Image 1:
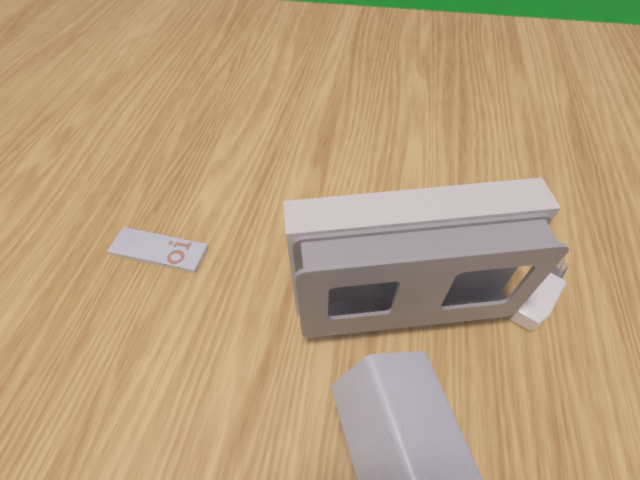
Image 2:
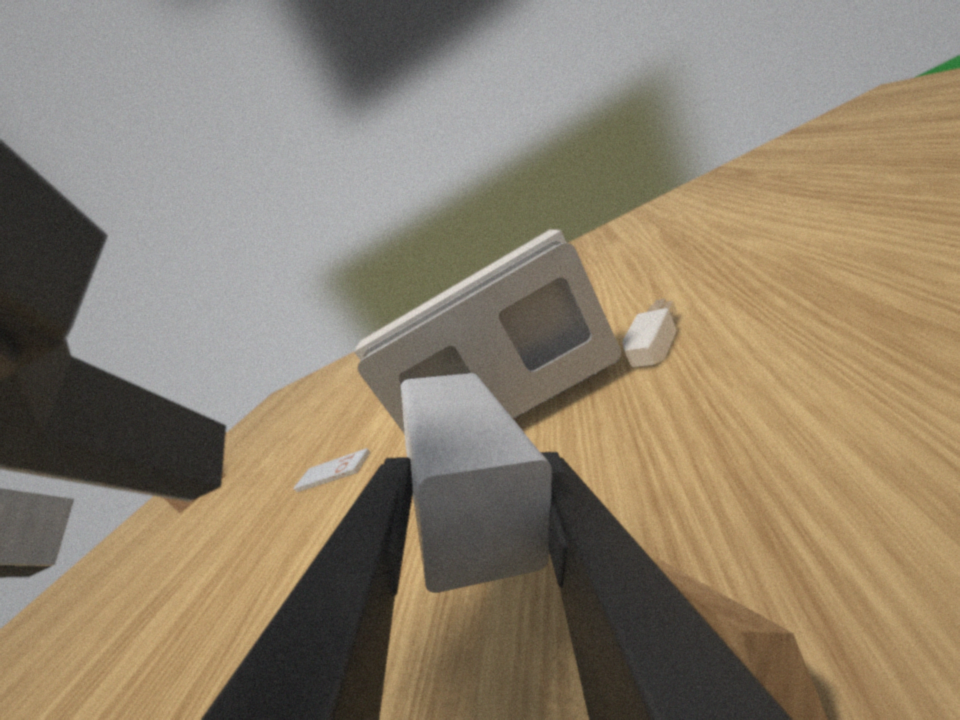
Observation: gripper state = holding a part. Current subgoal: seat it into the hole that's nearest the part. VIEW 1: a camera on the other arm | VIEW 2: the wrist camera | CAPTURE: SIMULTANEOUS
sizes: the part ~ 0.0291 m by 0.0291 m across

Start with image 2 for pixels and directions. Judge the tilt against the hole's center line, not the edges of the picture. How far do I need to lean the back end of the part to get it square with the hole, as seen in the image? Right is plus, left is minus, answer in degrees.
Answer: -8°

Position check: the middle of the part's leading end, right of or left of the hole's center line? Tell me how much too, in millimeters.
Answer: 0 mm

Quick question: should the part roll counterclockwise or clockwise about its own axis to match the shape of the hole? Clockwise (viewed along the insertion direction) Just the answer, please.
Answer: counterclockwise

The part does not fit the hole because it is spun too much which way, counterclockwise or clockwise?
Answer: clockwise

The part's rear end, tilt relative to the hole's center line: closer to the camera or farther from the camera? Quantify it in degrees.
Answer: closer, 5 deg

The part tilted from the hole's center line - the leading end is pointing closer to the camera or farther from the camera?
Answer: farther

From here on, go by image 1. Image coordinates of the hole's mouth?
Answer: (362, 301)

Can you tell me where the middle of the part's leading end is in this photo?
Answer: (377, 369)

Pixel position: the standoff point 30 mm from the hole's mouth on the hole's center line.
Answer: (375, 371)

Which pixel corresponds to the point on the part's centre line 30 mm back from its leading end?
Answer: (408, 454)

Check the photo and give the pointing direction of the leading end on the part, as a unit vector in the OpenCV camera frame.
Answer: [-0.26, -0.78, 0.57]

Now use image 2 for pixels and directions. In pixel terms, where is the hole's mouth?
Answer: (441, 385)

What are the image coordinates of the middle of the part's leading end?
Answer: (442, 413)

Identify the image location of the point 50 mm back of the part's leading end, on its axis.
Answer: (471, 485)

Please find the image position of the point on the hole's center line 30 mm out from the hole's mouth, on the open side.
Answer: (442, 416)

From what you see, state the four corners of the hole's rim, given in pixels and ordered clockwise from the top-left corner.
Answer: (395, 376), (452, 343), (485, 395), (430, 425)

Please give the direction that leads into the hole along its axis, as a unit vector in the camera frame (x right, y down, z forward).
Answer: [-0.11, -0.33, 0.94]

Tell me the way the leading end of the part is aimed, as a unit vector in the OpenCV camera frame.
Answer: [-0.24, -0.25, 0.94]

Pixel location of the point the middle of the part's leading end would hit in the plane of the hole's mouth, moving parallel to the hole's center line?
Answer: (441, 382)

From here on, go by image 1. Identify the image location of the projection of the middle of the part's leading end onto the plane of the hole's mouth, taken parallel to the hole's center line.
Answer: (364, 300)
